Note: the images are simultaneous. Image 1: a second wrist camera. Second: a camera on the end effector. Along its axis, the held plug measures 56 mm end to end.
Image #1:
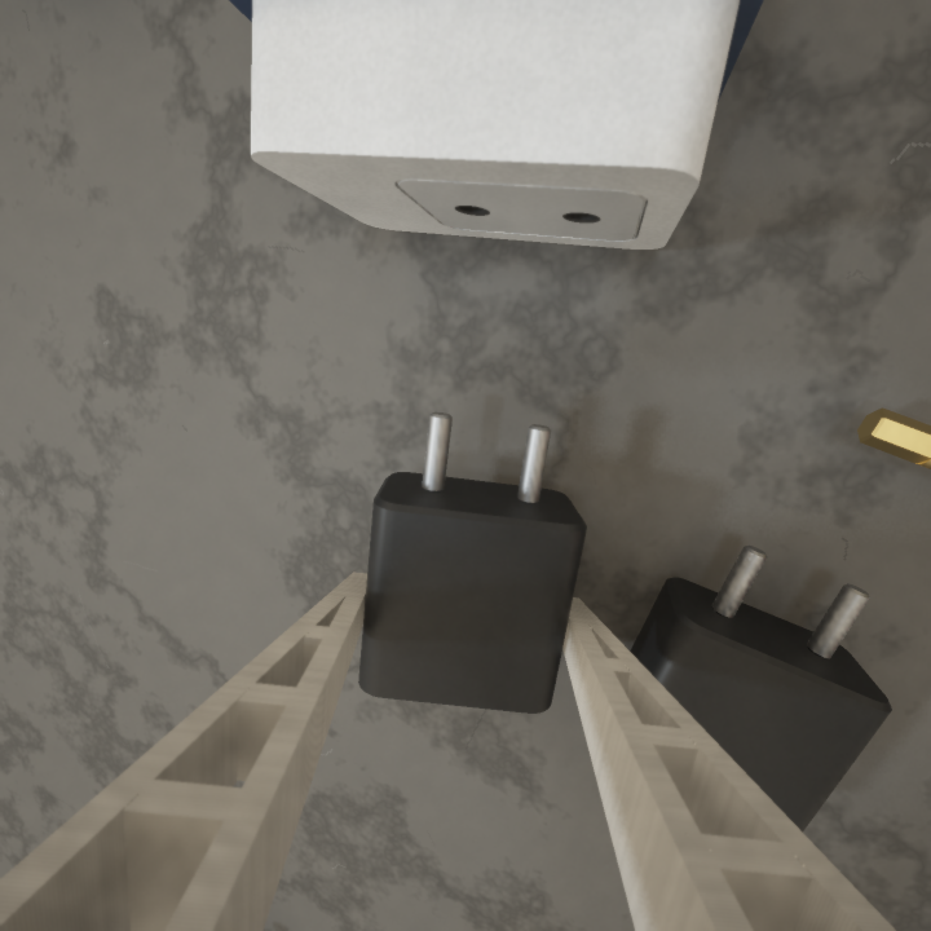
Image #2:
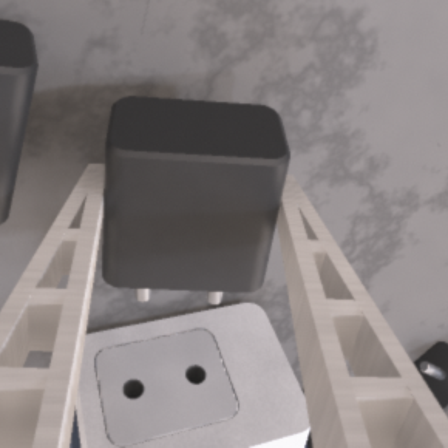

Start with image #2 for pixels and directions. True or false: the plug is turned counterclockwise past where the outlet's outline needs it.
False
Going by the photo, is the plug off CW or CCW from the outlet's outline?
It's off 15.5° CW.
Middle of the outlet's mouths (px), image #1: x=525, y=214
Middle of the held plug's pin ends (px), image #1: x=491, y=420
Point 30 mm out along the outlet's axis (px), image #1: x=500, y=388
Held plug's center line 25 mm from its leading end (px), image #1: x=474, y=541
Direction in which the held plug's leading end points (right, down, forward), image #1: [0.13, -0.96, -0.25]
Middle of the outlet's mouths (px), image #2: x=165, y=381
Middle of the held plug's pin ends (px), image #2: x=178, y=297
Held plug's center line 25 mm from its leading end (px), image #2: x=186, y=228
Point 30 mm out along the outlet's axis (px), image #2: x=173, y=313
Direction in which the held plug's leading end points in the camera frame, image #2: [-0.11, 0.87, 0.48]
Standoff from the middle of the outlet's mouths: 36.0 mm
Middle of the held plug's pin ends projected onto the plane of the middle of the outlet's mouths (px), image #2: x=168, y=381
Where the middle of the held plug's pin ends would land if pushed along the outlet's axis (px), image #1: x=520, y=213
